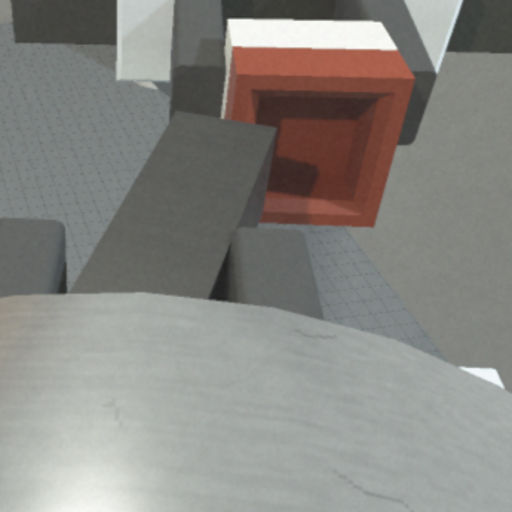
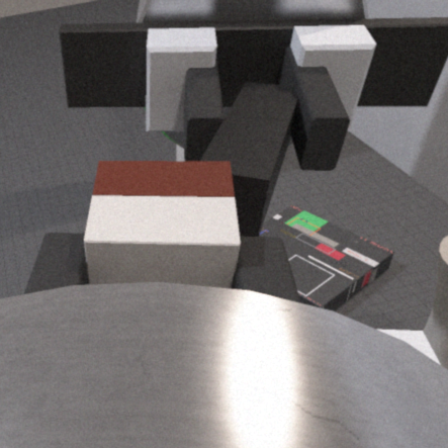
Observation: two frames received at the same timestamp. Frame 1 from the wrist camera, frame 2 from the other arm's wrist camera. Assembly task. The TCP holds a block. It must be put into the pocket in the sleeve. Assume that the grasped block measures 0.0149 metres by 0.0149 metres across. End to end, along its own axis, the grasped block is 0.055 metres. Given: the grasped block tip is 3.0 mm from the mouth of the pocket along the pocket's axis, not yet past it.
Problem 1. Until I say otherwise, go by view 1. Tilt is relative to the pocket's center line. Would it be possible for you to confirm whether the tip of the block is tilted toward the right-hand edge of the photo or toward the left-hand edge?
It is tilted toward the right-hand edge.
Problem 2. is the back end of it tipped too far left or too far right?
left
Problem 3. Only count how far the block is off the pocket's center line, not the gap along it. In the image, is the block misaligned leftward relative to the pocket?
Yes
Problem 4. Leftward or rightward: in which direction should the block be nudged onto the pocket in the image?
Rightward
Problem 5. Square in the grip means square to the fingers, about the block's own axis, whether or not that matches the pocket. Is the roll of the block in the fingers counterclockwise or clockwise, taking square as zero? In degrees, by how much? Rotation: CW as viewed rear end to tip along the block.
1 degree counterclockwise
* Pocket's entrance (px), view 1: (309, 155)
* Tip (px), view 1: (220, 162)
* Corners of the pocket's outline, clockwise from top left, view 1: (260, 100), (380, 103), (355, 206), (245, 202)
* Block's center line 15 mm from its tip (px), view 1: (193, 220)
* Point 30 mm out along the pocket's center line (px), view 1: (342, 270)
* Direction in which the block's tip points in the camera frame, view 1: [0.37, -0.67, 0.64]
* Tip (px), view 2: (227, 206)
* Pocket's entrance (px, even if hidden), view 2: (161, 213)
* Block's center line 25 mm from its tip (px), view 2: (249, 155)
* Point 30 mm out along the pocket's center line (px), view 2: (164, 139)
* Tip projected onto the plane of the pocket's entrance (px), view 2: (228, 215)
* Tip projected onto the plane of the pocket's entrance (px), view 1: (219, 153)
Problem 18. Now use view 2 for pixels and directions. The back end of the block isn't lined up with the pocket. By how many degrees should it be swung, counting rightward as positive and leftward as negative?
-16°
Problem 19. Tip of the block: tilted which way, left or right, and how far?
16° to the left
